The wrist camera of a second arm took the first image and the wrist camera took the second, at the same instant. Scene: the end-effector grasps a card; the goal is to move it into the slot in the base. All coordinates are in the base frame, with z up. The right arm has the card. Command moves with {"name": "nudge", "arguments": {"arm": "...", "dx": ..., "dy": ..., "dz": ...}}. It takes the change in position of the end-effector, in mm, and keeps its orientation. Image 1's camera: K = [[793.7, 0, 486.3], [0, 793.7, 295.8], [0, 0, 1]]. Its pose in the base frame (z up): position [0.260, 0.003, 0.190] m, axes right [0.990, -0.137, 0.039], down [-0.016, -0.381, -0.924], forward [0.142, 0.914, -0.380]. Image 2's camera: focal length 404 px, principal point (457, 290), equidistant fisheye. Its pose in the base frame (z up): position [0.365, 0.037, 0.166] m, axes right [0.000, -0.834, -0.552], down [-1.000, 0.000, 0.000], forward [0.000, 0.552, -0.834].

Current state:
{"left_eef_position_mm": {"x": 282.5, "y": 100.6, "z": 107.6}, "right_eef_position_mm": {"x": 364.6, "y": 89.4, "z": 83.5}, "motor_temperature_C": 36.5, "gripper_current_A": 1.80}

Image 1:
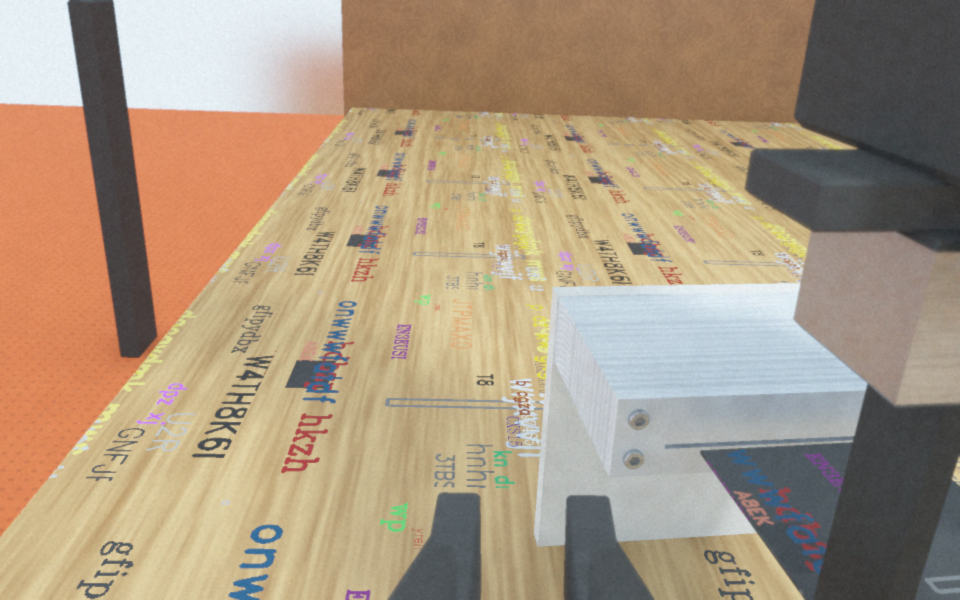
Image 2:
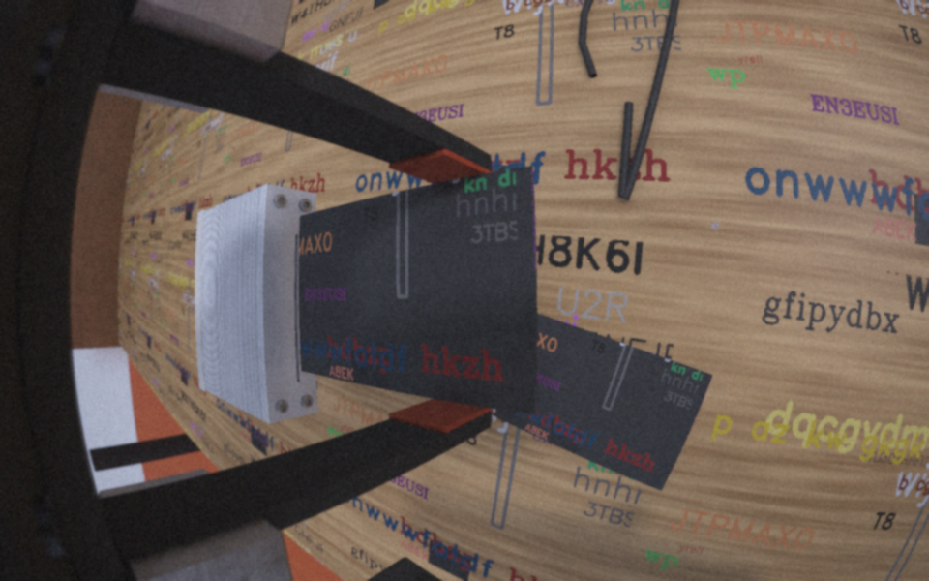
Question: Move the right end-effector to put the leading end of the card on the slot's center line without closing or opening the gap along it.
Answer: {"name": "nudge", "arguments": {"arm": "right", "dx": -5.5, "dy": 0.0, "dz": -3.2}}
